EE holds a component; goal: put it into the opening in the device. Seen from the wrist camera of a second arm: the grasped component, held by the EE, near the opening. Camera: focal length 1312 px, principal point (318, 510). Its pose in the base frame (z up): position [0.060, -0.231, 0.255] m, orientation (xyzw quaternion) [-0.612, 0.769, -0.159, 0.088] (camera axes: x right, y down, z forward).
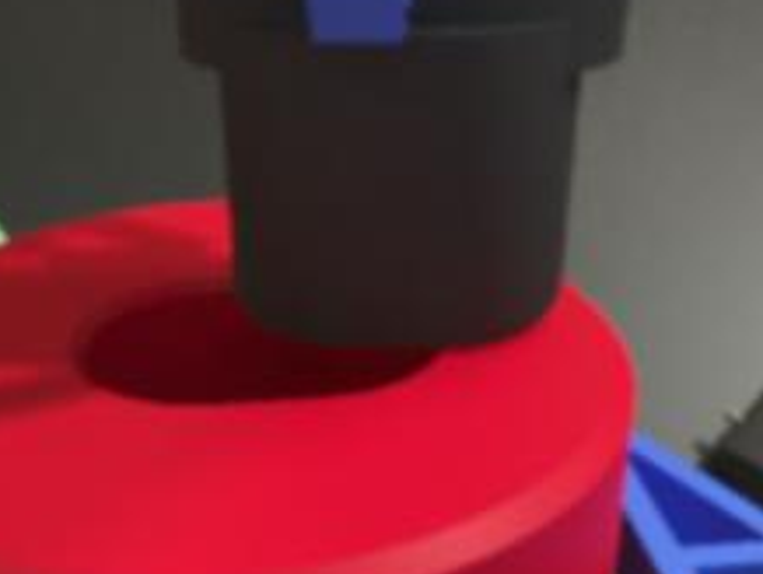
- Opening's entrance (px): (260, 333)
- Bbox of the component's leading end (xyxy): [242, 247, 551, 346]
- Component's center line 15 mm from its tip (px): (398, 61)
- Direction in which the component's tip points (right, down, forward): [0.02, 0.81, 0.58]
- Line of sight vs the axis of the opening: 64°

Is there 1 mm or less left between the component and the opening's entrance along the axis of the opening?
Yes
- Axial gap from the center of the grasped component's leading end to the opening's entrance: 0.5 mm
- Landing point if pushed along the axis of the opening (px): (395, 300)
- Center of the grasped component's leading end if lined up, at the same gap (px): (259, 325)
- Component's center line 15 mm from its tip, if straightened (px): (397, 59)

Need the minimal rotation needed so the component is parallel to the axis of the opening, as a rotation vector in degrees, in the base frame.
[0, 1, 0]

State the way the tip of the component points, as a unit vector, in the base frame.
[-0.56, 0.06, -0.83]

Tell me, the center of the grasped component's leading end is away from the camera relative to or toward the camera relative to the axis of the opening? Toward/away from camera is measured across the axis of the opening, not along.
Away

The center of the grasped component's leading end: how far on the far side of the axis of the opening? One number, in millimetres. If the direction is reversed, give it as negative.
4.2

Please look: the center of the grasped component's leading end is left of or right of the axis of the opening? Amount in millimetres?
Right, 8.8 mm

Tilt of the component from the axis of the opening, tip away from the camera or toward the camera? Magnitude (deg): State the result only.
Away, 1°

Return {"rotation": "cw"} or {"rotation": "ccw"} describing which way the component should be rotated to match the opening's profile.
{"rotation": "ccw"}

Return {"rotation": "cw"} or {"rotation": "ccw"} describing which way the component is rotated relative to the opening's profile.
{"rotation": "cw"}
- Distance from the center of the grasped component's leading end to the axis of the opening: 9.7 mm
